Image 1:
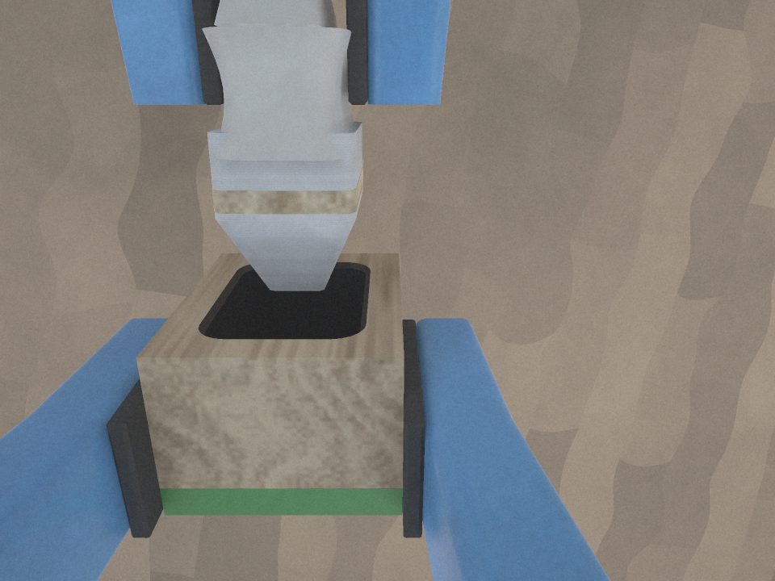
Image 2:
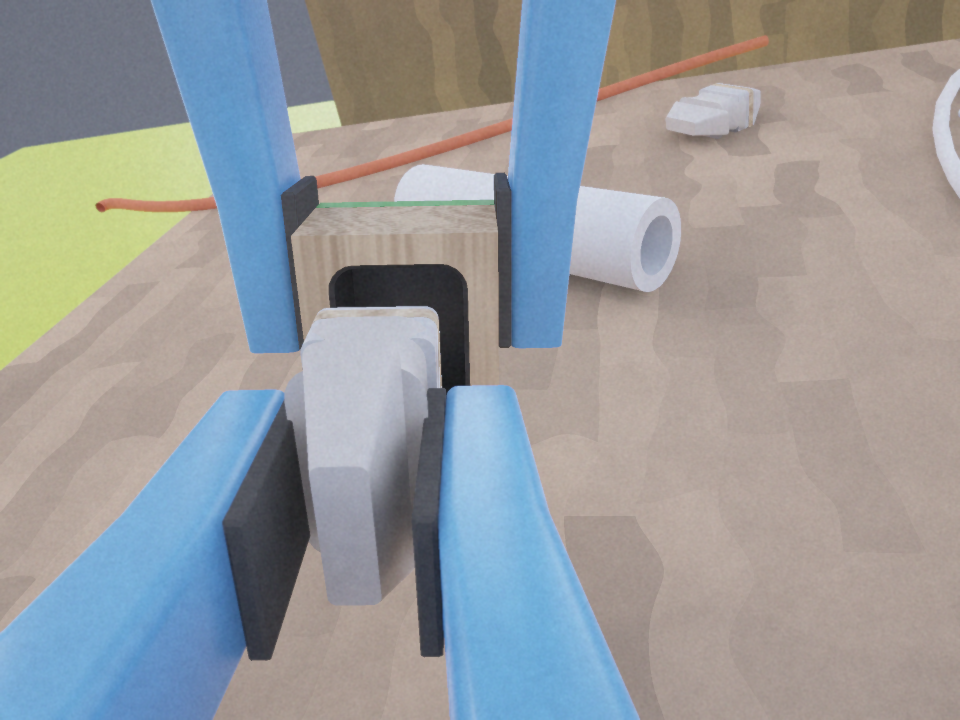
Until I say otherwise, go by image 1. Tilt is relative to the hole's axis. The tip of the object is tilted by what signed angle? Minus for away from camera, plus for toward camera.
+2.8°
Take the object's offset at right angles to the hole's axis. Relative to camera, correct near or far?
Far
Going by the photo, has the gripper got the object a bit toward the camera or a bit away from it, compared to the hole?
A bit toward the camera, 1.8 mm.
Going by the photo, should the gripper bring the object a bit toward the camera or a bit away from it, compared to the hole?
A bit away from the camera, 1.8 mm.
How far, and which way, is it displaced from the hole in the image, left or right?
1.3 mm right
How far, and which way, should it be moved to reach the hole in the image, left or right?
1.3 mm left
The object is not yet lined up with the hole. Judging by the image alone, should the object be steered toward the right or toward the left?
Toward the left
